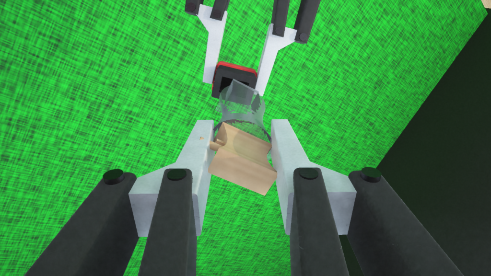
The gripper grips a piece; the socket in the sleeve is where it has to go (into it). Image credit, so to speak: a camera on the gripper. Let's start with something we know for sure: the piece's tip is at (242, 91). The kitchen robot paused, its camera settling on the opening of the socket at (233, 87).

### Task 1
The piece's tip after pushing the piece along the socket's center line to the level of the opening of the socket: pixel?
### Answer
(242, 89)

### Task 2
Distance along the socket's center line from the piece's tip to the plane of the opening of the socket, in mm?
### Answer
Hard to tell from nearly end-on: roughly 2 to 20 mm. A side view would help.

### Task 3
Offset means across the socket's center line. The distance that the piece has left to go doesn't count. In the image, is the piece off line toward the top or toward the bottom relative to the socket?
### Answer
Toward the bottom

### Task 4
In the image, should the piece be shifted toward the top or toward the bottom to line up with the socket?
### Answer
Toward the top

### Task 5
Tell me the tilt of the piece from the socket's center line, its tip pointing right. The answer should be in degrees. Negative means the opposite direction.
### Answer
0.9

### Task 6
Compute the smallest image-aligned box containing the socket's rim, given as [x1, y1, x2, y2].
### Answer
[218, 76, 249, 98]

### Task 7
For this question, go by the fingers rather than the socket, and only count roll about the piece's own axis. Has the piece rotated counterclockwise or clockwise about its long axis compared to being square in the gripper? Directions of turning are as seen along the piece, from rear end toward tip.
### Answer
clockwise

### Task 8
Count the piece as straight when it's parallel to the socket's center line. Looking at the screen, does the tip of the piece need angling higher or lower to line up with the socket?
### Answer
Lower

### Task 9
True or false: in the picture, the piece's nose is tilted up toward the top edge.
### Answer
True

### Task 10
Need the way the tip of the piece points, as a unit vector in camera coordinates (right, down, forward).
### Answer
[-0.01, -0.45, 0.89]

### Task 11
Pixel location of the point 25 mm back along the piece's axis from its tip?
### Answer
(242, 107)

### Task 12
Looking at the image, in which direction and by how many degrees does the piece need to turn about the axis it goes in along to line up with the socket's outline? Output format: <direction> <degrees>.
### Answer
counterclockwise 13.1
